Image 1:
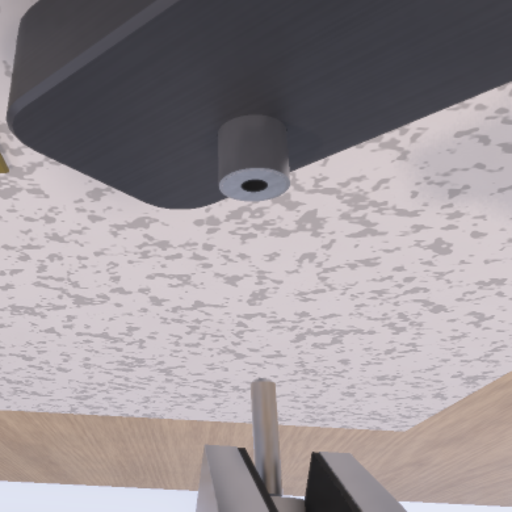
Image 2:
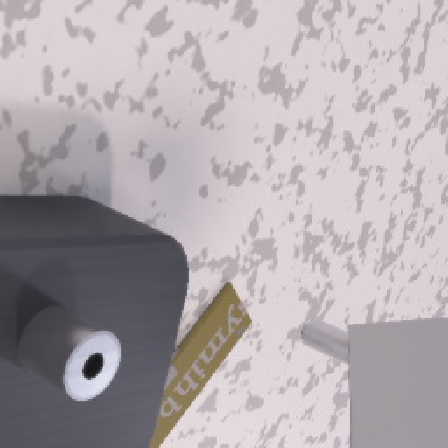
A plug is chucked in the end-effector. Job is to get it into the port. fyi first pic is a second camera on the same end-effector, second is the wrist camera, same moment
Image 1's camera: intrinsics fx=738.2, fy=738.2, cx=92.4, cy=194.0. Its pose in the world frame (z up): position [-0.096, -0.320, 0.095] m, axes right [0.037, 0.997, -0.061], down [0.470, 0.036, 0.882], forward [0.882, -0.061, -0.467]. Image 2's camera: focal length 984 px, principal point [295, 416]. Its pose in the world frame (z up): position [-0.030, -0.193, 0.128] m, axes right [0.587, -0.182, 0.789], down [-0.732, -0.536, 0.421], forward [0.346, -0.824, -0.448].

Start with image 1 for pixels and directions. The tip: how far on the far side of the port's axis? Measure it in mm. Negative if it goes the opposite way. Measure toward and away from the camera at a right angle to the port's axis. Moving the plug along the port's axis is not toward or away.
19
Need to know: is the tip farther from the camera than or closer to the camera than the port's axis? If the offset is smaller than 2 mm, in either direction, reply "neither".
Farther
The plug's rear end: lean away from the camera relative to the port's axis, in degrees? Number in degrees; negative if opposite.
1
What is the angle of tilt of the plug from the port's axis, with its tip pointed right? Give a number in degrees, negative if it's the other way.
-1
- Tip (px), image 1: [262, 380]
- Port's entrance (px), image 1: [254, 185]
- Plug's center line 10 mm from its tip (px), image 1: [266, 444]
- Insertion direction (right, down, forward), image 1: [0.06, -0.88, 0.47]
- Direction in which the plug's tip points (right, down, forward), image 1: [0.04, -0.89, 0.45]
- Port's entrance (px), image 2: [93, 366]
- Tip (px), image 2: [306, 330]
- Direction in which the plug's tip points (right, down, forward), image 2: [-0.80, -0.40, 0.45]
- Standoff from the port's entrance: 26 mm
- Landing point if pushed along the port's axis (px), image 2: [168, 263]
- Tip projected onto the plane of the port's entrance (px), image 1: [255, 236]
